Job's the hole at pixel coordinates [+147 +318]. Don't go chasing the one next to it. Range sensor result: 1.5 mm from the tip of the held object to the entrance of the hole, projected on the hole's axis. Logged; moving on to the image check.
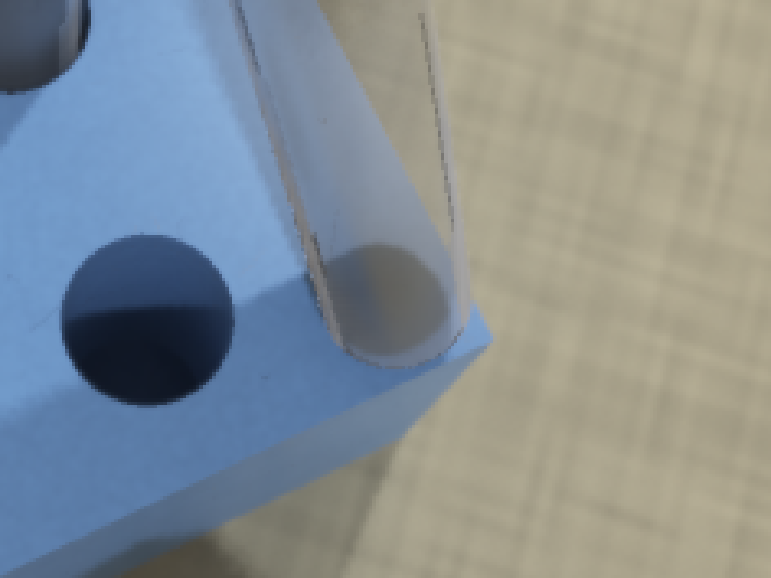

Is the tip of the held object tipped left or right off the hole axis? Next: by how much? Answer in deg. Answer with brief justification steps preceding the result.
Tip at (397, 303)
30 mm back along its center line: (344, 59)
If it were straight, that would be at (493, 161)
The difference has a component of 140.0 px left
At about 19.22 px/mm, that's 140.0 / 19.22 = 7.3 mm
Its back end leans asin(7.3 / 30) = 14° that way, so its tip points right
So: 14° right
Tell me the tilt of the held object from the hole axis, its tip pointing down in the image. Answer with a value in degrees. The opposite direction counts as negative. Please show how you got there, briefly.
Tip at (397, 303)
30 mm back along its center line: (344, 59)
If it were straight, that would be at (493, 161)
The difference has a component of 107.3 px up in the image
At about 18.37 px/mm, that's 107.3 / 18.37 = 5.8 mm
Its back end leans asin(5.8 / 30) = 11° that way, so its tip points down in the image
So: 11
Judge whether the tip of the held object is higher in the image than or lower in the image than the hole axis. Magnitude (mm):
1.0 mm higher
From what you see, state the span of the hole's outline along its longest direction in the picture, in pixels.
174
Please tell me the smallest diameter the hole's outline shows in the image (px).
171
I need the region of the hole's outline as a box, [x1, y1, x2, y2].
[60, 234, 234, 406]
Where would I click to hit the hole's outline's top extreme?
(149, 234)
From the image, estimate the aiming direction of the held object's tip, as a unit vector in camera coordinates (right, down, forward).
[0.15, 0.57, 0.81]
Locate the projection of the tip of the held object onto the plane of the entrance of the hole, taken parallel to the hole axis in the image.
(394, 308)
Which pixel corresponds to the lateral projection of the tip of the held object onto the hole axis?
(148, 313)
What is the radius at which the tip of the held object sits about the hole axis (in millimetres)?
16.2
